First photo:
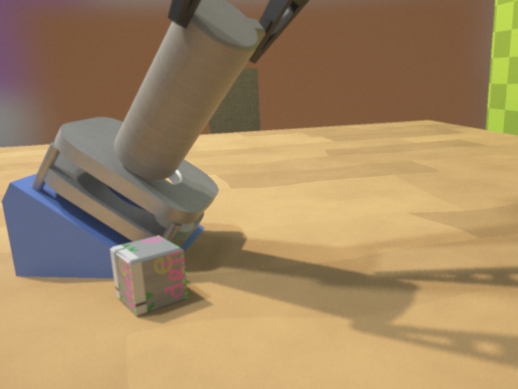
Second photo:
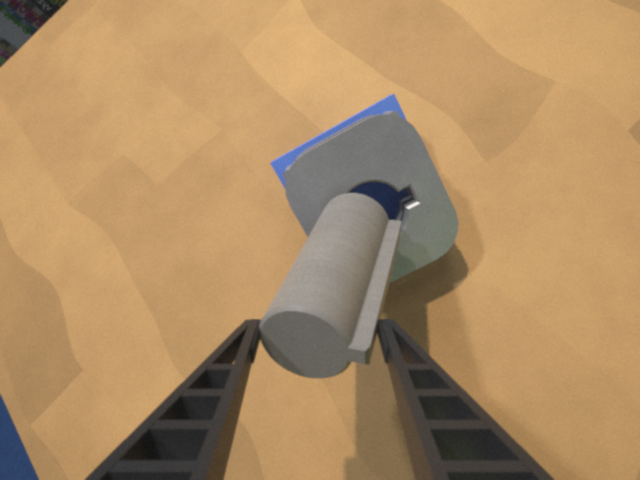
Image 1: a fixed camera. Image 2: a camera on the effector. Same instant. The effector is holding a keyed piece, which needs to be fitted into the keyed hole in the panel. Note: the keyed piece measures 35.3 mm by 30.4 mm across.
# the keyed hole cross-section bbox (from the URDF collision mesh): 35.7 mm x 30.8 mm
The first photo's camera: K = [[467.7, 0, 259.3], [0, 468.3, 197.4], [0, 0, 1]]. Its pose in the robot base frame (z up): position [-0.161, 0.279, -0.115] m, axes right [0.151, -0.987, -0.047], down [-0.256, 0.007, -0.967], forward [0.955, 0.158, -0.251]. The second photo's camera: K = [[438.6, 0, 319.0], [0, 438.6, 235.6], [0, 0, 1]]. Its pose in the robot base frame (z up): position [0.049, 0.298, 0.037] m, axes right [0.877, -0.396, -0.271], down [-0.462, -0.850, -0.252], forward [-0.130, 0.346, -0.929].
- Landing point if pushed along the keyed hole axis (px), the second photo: (354, 219)

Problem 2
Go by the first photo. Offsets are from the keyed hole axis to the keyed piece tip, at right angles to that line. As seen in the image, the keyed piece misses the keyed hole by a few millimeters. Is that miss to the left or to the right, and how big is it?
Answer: To the left, 4.1 mm

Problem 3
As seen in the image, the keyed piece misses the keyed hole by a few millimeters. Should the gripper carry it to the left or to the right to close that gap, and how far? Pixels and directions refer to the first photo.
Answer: To the right, 4.1 mm

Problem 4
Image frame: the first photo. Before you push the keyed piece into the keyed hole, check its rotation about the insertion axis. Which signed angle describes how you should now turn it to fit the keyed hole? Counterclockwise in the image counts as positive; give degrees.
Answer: +29°
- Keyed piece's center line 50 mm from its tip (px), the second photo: (326, 292)
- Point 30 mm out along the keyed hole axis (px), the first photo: (180, 110)
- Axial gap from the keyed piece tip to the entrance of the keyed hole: 5.6 mm

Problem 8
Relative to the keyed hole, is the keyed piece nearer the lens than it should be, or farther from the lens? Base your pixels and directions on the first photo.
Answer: Nearer
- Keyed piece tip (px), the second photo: (355, 222)
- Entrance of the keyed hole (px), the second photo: (373, 215)
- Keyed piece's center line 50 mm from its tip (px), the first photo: (192, 73)
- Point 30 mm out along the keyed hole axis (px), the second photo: (382, 232)
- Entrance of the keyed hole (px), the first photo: (151, 164)
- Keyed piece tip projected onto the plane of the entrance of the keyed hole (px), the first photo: (140, 165)
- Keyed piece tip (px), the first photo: (146, 155)
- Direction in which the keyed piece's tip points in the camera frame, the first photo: [-0.52, 0.58, 0.63]

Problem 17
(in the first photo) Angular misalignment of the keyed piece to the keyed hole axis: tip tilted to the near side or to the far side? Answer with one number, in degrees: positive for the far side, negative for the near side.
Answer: 23

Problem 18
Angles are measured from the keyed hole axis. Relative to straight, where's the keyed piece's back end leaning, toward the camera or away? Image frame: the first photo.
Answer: It's leaning toward the camera.

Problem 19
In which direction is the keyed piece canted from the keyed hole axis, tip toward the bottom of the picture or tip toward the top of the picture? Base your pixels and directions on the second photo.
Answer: Up
